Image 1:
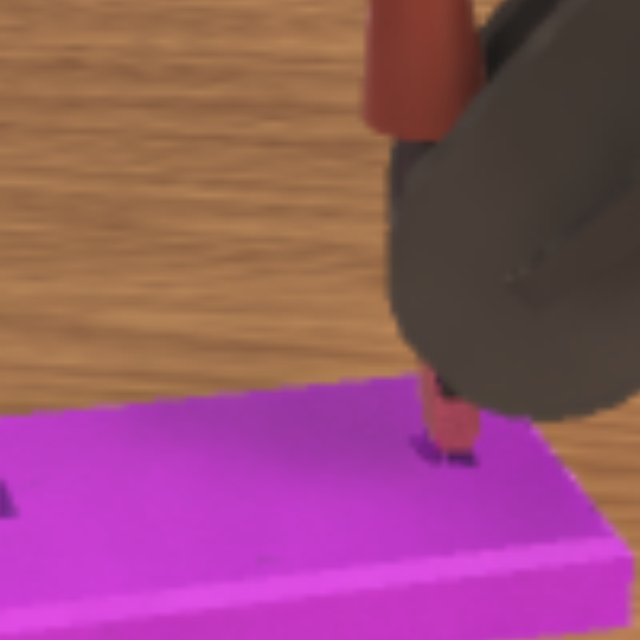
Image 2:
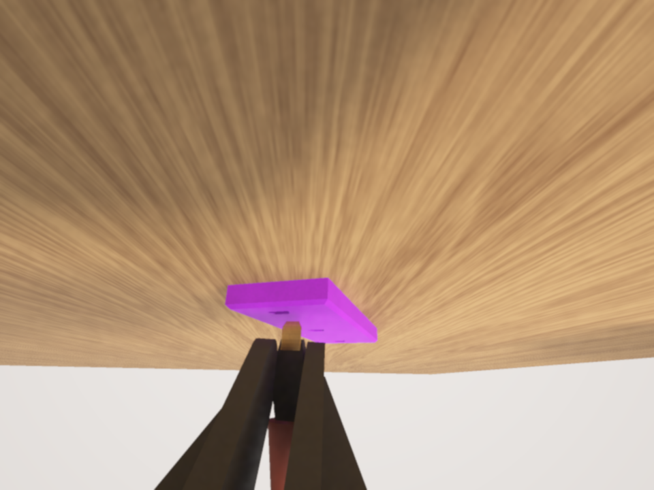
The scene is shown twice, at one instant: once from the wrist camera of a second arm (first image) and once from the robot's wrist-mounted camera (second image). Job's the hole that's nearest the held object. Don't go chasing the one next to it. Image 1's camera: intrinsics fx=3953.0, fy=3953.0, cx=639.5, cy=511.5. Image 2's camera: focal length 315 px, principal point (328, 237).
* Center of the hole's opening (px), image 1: (441, 447)
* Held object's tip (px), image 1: (450, 442)
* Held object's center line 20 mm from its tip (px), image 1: (432, 185)
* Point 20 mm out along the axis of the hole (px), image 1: (452, 194)
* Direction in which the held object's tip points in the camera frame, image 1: [0.04, 0.89, 0.46]
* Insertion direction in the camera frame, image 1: [-0.06, 0.89, 0.46]
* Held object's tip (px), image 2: (293, 321)
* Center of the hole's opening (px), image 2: (280, 312)
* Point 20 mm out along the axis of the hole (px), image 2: (274, 387)
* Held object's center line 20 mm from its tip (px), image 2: (289, 397)
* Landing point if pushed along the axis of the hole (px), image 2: (294, 312)
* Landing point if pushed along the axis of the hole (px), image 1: (448, 473)
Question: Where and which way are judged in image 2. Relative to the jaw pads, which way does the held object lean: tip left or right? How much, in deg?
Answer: 2° left
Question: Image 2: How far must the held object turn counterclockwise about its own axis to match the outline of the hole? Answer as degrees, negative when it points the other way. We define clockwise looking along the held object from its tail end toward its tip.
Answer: +1
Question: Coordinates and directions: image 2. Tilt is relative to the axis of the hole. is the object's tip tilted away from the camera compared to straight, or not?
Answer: no
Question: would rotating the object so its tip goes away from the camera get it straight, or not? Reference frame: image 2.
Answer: yes
